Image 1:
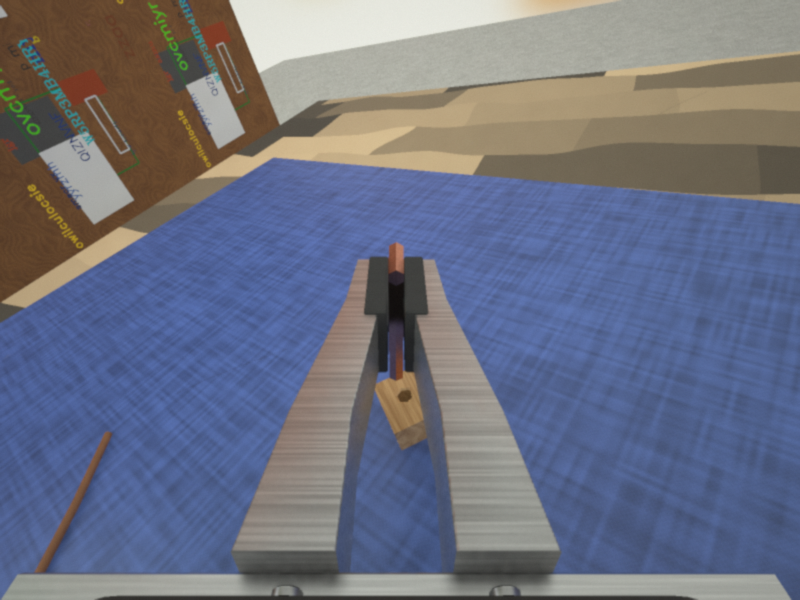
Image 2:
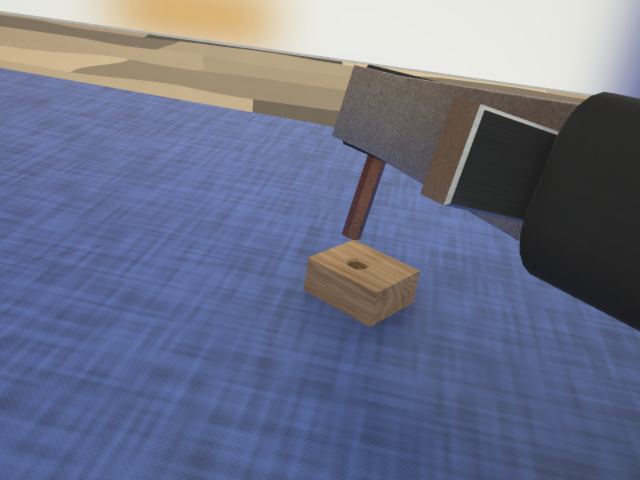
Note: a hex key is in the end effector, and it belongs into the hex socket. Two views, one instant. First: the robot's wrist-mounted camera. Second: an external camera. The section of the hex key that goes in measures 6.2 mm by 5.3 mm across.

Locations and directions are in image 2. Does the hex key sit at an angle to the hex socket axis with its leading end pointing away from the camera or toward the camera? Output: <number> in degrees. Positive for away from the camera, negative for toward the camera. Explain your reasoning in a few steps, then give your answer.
If it were straight, the hex key would be seen about 66° from end-on
It's seen about 78° from end-on
Its top leans 78 - 66 = 12° away from the camera, so its leading end points toward the camera
So: -12

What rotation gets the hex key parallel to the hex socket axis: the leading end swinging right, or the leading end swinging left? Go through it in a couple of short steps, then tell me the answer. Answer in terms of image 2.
Leading end at (350, 237)
20 mm back along its center line: (370, 176)
If it were straight, that would be at (360, 177)
The difference has a component of 9.6 px right
At about 3.29 px/mm, that's 9.6 / 3.29 = 2.9 mm
Its top leans asin(2.9 / 20) = 8° that way, so its leading end points left
So: right

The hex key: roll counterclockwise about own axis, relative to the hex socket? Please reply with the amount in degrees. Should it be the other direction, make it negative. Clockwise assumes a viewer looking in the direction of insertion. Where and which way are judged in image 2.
-20

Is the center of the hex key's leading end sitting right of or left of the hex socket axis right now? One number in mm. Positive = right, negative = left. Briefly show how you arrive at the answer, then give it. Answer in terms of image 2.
Leading end at (350, 237), hex socket at (357, 263)
Gap along the axis ≈ 7.5 mm
Pushed straight in, it lands at (347, 258)
Its miss has a component of 11.5 px left
Scale that way ≈ 3.16 px/mm
Offset = 11.5 / 3.16 = 3.6 mm
So: -3.6

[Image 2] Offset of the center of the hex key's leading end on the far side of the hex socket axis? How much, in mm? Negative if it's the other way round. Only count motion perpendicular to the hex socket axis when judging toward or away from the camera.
+2.4
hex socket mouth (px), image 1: (404, 394)
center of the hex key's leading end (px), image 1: (396, 376)
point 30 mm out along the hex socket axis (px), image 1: (385, 344)
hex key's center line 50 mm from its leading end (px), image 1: (396, 270)
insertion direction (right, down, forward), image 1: [0.24, 0.75, 0.61]
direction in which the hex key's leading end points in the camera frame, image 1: [0.00, 0.83, 0.56]
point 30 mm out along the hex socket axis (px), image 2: (373, 174)
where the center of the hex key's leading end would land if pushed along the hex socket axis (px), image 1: (400, 387)

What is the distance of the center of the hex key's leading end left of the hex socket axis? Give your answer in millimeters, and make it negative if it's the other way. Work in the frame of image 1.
+0.4

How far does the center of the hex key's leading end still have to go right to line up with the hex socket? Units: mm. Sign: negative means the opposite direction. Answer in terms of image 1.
+0.4
